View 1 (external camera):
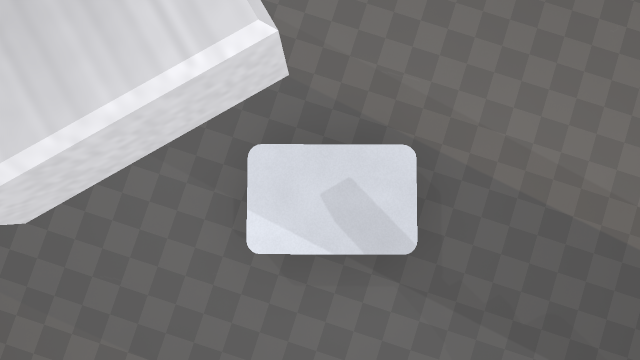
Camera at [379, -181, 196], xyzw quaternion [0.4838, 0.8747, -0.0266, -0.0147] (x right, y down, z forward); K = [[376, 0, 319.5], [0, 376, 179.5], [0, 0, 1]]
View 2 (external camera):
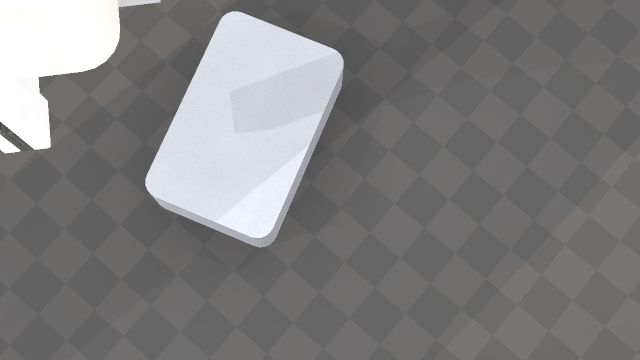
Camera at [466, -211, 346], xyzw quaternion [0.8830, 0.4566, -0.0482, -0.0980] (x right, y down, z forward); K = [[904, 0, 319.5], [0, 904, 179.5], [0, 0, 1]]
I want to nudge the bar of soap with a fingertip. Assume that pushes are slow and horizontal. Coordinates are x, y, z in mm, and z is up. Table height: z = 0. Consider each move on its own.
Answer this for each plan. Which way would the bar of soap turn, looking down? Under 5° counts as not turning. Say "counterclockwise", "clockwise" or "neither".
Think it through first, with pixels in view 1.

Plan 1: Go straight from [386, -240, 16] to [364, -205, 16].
Center of mass: [331, 199]
Path: [208, 150] to [294, 151]
Looking along the push, its line passes 23 mm left of the center of mass.
Pushing on the left turns it clockwise.
Answer: clockwise

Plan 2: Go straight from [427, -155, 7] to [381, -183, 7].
Center of mass: [331, 199]
Path: [313, 314] to [314, 204]
Looking along the push, its line passes 8 mm left of the center of mass.
Pushing on the left turns it clockwise.
Answer: clockwise

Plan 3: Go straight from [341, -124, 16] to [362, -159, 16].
Center of mass: [331, 199]
Path: [463, 198] to [377, 198]
The line of the push goes through the center of mass.
That leaves almost no lever to turn it.
Answer: neither

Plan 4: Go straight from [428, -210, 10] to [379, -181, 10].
Center of mass: [331, 199]
Path: [217, 256] to [320, 204]
The line of the push goes through the center of mass.
That leaves almost no lever to turn it.
Answer: neither

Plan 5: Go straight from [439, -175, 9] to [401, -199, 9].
Center of mass: [331, 199]
Path: [265, 315] to [266, 222]
Looking along the push, its line passes 32 mm left of the center of mass.
Pushing on the left turns it clockwise.
Answer: clockwise

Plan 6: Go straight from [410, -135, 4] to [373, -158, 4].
Center of mass: [331, 199]
Path: [365, 304] to [365, 216]
Looking along the push, its line passes 17 mm right of the center of mass.
Pushing on the right turns it counterclockwise.
Answer: counterclockwise

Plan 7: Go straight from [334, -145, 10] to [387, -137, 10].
Center of mass: [331, 199]
Path: [430, 164] to [388, 265]
Looking along the push, its line passes 39 mm left of the center of mass.
Pushing on the left turns it clockwise.
Answer: clockwise

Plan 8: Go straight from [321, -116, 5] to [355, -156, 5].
Center of mass: [331, 199]
Path: [489, 173] to [386, 189]
The line of the push goes through the center of mass.
That leaves almost no lever to turn it.
Answer: neither
